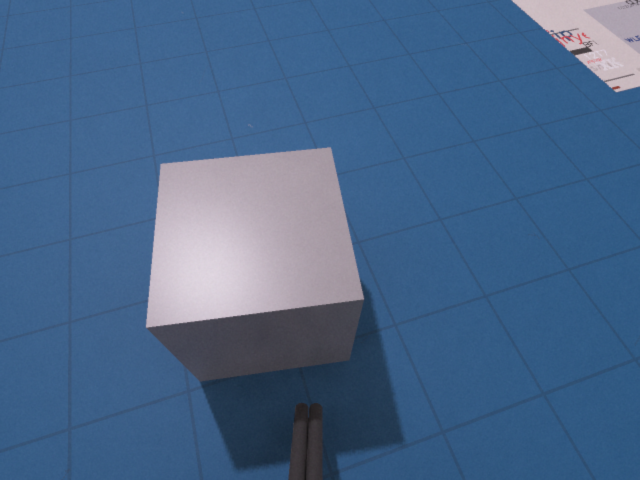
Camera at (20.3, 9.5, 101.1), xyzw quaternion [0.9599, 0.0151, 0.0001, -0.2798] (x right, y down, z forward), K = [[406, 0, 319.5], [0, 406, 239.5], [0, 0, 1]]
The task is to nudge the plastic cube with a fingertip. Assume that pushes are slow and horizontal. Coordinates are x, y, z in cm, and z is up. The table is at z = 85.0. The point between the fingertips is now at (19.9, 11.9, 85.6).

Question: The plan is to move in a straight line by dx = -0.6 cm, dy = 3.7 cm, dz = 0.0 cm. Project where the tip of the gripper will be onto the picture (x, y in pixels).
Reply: (296, 320)

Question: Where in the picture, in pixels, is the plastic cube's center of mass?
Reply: (262, 269)

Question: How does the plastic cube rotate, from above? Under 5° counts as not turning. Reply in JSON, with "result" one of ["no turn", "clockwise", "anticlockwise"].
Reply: {"result": "anticlockwise"}

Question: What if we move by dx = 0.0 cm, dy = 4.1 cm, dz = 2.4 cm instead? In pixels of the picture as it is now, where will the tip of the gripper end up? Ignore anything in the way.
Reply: (312, 286)
